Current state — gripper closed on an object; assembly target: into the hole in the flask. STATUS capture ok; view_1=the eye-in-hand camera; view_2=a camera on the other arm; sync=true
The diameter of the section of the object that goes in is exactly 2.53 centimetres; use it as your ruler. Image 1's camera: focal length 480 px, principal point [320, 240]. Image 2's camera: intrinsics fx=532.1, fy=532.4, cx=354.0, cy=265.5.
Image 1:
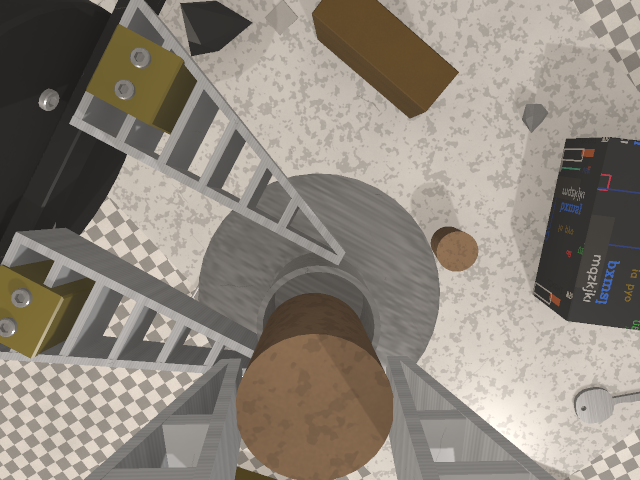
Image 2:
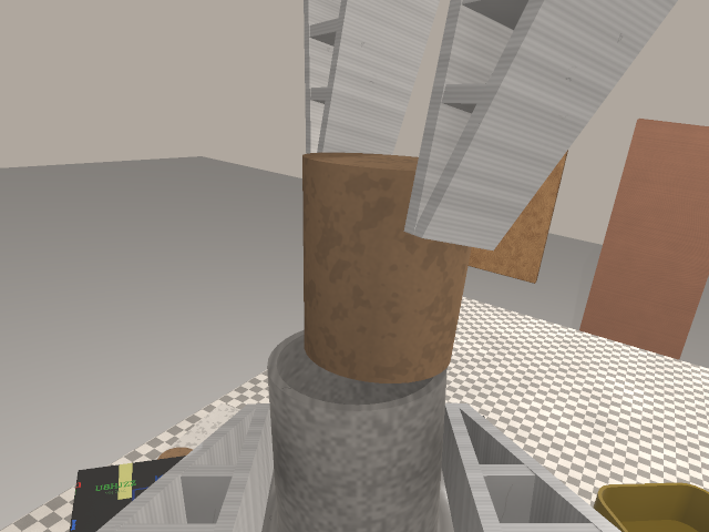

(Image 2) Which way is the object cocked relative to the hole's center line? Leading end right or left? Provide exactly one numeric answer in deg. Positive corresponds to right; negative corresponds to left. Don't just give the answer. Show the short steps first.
Leading end at [377, 347]
20 mm back along its center line: [387, 227]
If it were straight, that would be at [378, 228]
The difference has a component of 9.3 px right
At about 6.62 px/mm, that's 9.3 / 6.62 = 1.4 mm
Its tail end leans asin(1.4 / 20) = 4° that way, so its leading end points left
Final answer: -4

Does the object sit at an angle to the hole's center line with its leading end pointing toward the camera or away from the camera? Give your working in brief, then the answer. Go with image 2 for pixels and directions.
Leading end at [377, 347]
20 mm back along its center line: [387, 227]
If it were straight, that would be at [378, 228]
The difference has a component of 2.1 px away from the camera
At about 1.74 px/mm, that's 2.1 / 1.74 = 1.2 mm
Its tail end leans asin(1.2 / 20) = 3° that way, so its leading end points toward the camera
Final answer: toward

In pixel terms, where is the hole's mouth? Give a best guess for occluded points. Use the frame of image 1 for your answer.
[318, 327]

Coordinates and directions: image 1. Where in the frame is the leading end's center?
[314, 342]

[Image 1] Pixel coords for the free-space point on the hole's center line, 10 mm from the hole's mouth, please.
[318, 339]

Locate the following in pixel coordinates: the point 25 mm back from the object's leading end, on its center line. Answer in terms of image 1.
[314, 395]

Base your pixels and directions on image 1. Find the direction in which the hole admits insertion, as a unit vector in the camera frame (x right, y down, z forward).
[0.00, -0.07, 1.00]

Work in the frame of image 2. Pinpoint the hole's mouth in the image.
[357, 358]

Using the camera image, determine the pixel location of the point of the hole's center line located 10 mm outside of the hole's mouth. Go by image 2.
[356, 302]

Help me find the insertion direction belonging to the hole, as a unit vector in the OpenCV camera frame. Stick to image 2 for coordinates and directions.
[0.00, 0.94, 0.33]

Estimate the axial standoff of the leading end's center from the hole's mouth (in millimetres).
1.7 mm

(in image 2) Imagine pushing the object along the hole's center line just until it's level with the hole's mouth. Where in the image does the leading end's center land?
[377, 357]

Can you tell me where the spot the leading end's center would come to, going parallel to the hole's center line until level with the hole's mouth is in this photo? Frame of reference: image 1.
[314, 340]

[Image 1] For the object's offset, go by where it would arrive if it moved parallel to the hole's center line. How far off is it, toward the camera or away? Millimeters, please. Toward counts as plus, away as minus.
-3.2 mm

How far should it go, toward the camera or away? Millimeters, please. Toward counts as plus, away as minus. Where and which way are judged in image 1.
+3.2 mm
